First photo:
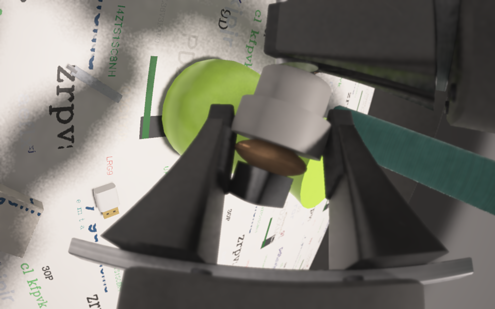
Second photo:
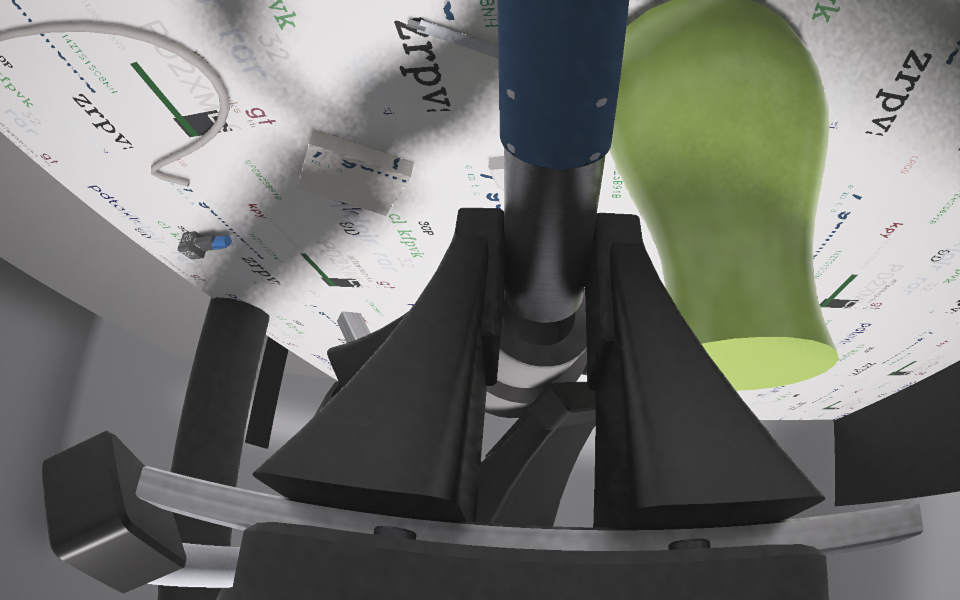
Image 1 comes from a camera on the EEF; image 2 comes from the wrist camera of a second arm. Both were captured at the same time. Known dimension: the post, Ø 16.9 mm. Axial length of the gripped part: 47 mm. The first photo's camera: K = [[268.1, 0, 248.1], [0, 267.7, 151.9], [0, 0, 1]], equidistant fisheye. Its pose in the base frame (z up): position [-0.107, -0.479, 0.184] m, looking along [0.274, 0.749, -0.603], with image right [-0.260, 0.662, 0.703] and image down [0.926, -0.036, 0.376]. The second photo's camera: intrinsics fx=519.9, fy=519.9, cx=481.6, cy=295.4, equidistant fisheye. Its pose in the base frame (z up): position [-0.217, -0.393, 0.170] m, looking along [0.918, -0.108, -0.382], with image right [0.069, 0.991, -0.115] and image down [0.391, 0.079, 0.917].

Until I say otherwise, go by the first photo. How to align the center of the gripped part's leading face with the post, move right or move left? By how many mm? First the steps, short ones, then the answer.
Leading end at (297, 80), post at (296, 67)
Gap along the axis ≈ 5.3 mm
Pushed straight on, it lands at (297, 67)
Its miss has a component of 0.9 px right
Scale that way ≈ 2.59 px/mm
Offset = 0.9 / 2.59 = 0.3 mm
=> 0.3 mm left
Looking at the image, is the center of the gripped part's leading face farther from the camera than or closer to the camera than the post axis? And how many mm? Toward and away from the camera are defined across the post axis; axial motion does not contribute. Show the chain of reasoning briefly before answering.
The first photo: leading end at (297, 80), post at (296, 67)
The second photo: leading end at (538, 309), post at (543, 291)
Let g be the gap along the axis, d the offset away from the first photo's camera, and s the offset to the right in the first photo
s ≈ 0.3 mm
In the first photo it looks 4.8 mm out along the axis: 0.97 g + 0.24 d = 4.8
In the second photo it looks -0.8 mm across the axis (right is positive): 0.84 d + 0.54 s = -0.8
Solving: g = 5.2 mm, d = -1.1 mm
=> 1.1 mm closer
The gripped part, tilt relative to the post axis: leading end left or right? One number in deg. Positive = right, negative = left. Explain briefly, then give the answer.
Leading end at (297, 80)
30 mm back along its center line: (271, 155)
If it were straight, that would be at (293, 159)
The difference has a component of 21.8 px left
At about 2.67 px/mm, that's 21.8 / 2.67 = 8.2 mm
Its back end leans asin(8.2 / 30) = 16° that way, so its leading end points right
=> +16
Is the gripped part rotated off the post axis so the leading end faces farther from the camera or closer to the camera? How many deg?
8° farther
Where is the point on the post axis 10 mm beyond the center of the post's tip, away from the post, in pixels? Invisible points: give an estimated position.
(295, 93)
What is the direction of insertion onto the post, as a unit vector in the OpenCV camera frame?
[0.04, -1.00, -0.08]
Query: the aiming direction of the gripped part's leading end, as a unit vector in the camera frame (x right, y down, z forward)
[0.33, -0.94, 0.00]
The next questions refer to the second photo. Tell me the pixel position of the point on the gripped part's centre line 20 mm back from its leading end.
(515, 345)
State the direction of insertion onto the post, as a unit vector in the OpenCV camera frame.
[-0.03, -0.65, -0.76]
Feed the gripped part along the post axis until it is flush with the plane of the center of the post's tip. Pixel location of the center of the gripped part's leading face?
(539, 294)
